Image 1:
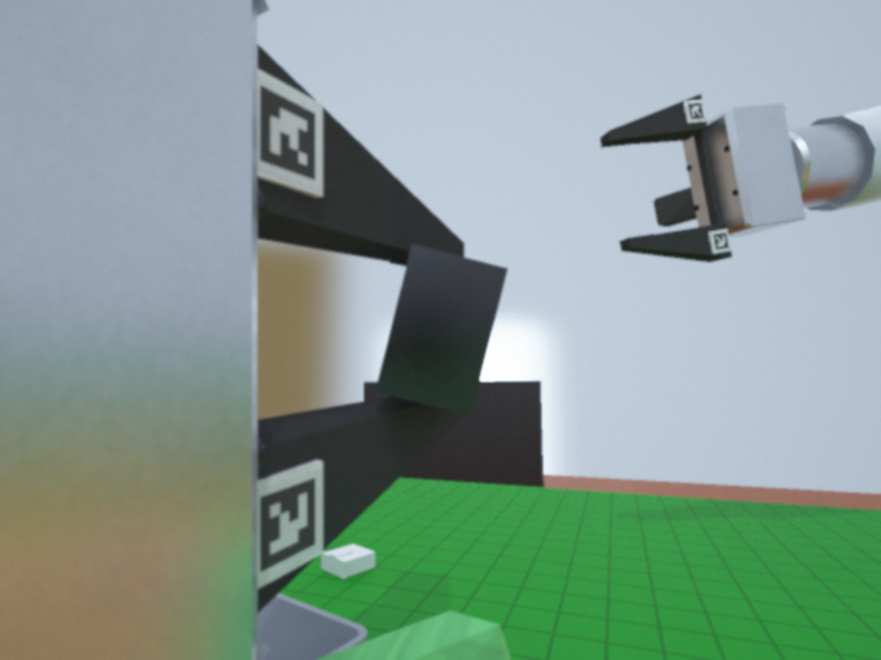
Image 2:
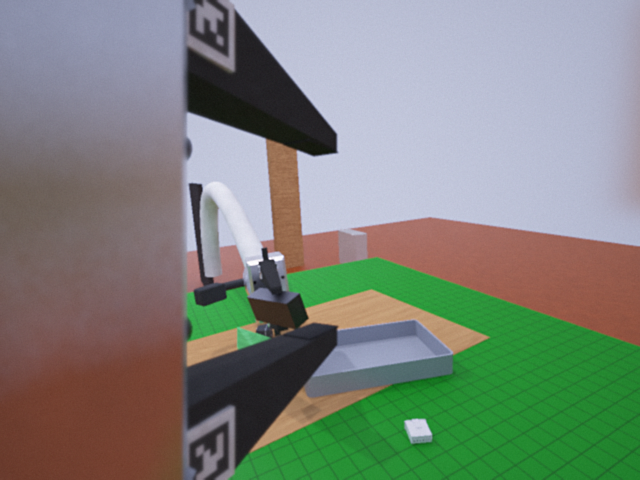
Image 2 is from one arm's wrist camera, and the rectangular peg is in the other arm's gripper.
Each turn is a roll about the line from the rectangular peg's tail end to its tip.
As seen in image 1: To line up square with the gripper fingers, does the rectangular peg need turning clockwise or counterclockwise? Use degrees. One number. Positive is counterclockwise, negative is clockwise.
14

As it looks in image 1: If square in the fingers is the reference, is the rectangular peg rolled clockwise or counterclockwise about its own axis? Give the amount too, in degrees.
14 degrees clockwise

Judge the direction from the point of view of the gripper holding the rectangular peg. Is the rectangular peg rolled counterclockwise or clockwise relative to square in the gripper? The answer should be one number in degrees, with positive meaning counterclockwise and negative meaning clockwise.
-14

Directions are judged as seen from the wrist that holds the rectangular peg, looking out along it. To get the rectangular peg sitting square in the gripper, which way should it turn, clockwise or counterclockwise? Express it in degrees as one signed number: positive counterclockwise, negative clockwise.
14
